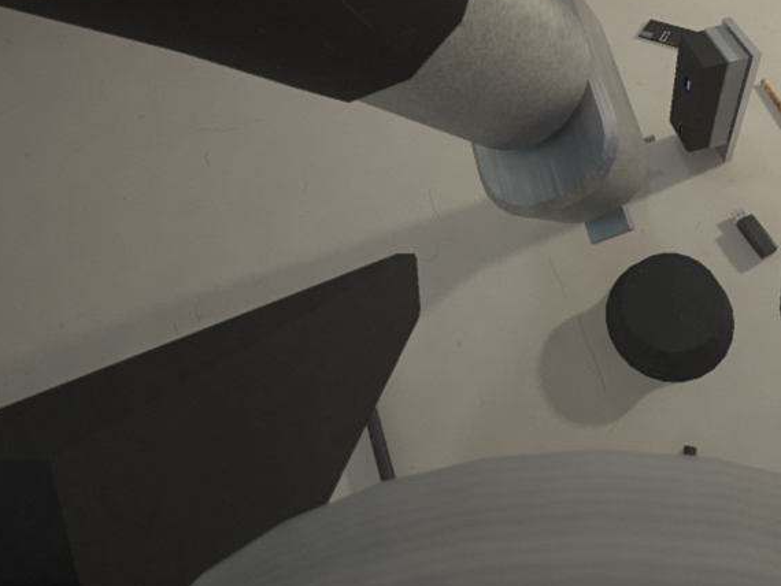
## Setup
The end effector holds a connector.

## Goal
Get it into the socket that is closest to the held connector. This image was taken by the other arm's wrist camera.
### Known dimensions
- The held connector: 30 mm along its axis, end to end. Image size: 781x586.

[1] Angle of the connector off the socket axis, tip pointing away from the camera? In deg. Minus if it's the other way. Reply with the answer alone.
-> -19

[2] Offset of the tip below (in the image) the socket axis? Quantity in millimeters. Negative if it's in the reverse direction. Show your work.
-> Tip at [654, 137], socket at [680, 129]
Gap along the axis ≈ 17.5 mm
Pushed straight in, it lands at [682, 130]
Its miss has a component of 1.6 px down in the image
Scale that way ≈ 1.69 px/mm
Offset = 1.6 / 1.69 = 0.9 mm
Answer: 0.9

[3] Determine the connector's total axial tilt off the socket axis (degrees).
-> 20
